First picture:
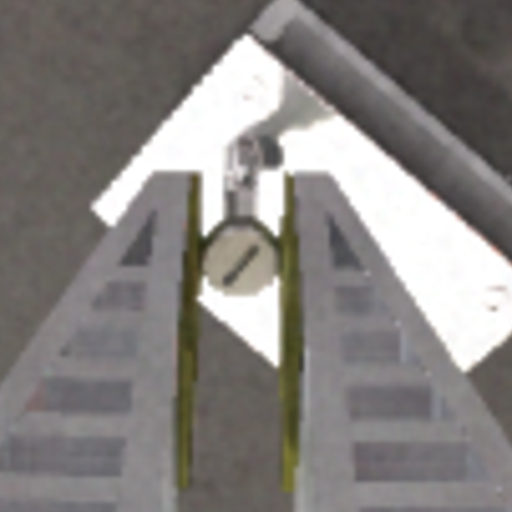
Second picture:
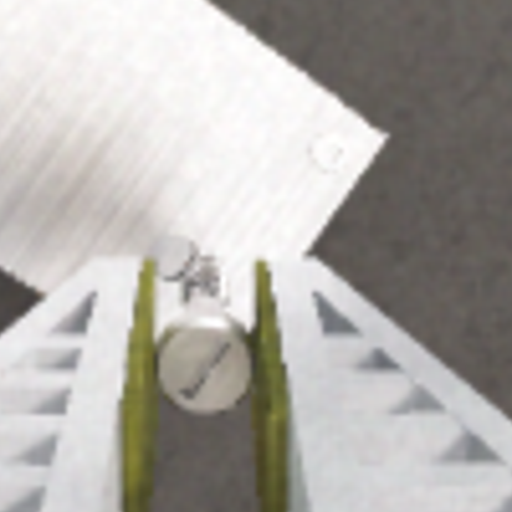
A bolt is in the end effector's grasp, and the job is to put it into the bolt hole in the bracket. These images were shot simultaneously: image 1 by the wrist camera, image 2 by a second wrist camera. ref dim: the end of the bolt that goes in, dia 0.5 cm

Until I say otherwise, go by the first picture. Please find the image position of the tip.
(241, 149)
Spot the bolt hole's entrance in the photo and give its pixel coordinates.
(266, 154)
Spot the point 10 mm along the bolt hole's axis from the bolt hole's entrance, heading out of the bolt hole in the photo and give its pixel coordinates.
(245, 185)
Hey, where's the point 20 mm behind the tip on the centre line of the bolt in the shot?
(240, 216)
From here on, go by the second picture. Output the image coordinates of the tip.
(204, 271)
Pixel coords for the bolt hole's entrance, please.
(174, 258)
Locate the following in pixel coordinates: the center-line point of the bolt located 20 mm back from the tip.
(204, 326)
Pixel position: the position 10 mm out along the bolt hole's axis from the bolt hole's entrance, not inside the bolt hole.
(199, 282)
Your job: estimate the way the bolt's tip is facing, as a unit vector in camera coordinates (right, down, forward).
[0.00, -0.23, 0.97]
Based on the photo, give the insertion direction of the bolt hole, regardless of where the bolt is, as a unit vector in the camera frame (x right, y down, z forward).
[-0.28, -0.23, 0.93]
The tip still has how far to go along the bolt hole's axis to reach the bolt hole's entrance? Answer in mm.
1.9 mm
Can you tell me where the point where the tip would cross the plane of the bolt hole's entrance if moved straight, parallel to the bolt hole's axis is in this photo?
(200, 267)
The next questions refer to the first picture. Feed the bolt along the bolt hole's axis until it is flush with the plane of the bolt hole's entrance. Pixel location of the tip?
(245, 143)
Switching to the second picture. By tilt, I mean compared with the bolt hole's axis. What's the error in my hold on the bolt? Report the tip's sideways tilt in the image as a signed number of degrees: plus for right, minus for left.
16°
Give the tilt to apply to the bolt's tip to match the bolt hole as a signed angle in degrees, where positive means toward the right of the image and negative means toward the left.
-16°
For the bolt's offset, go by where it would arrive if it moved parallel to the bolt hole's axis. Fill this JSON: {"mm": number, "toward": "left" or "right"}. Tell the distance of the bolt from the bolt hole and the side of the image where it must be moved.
{"mm": 3.0, "toward": "left"}
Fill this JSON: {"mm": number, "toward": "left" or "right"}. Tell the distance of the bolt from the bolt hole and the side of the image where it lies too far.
{"mm": 3.0, "toward": "right"}
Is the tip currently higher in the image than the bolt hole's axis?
No
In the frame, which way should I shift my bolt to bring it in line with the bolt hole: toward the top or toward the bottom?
top
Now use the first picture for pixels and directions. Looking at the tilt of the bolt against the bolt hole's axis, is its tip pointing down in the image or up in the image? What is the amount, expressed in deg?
0°
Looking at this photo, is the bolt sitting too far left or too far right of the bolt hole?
It's sitting too far left.
